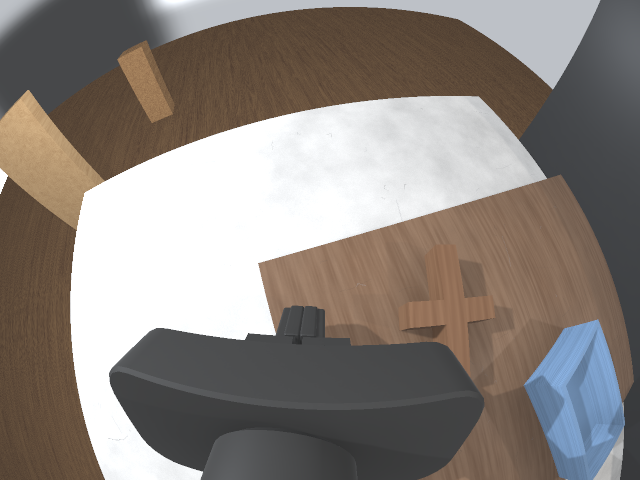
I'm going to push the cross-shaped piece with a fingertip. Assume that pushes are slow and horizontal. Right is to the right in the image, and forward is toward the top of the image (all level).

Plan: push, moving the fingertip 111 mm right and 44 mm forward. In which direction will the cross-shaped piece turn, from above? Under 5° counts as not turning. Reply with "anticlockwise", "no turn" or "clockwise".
clockwise
